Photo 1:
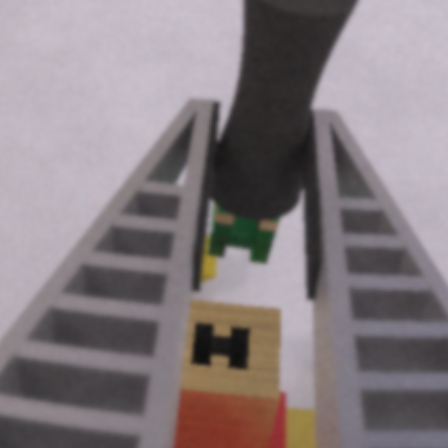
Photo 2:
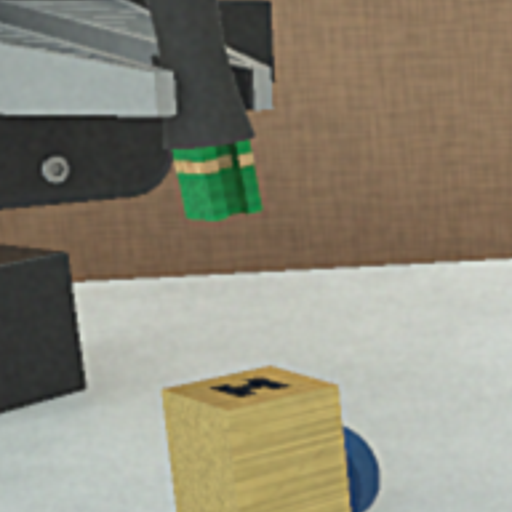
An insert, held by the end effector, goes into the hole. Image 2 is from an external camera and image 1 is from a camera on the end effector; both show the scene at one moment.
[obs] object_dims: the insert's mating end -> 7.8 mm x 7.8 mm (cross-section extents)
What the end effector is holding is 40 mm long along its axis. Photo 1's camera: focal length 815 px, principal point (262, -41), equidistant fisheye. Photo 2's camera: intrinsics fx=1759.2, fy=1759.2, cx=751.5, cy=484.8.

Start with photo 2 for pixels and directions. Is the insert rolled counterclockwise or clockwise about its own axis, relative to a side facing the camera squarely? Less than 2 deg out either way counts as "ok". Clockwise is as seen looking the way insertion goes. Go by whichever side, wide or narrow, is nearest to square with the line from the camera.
Counterclockwise

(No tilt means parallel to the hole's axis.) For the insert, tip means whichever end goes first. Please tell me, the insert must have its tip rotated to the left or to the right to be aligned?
To the left.

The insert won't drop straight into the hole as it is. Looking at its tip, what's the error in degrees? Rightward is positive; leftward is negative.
+5°

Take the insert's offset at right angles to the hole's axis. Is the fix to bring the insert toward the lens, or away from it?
Toward the lens, 1.3 mm.

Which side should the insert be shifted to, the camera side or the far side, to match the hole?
The camera side, 1.3 mm.
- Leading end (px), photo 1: (238, 239)
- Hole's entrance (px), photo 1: (221, 345)
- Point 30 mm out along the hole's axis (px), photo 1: (241, 205)
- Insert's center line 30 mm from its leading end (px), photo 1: (283, 58)
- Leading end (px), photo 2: (224, 215)
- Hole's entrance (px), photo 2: (249, 387)
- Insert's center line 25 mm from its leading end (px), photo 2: (189, 36)
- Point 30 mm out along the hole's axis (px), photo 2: (227, 182)
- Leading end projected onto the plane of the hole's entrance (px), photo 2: (243, 385)
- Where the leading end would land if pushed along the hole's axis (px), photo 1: (221, 353)
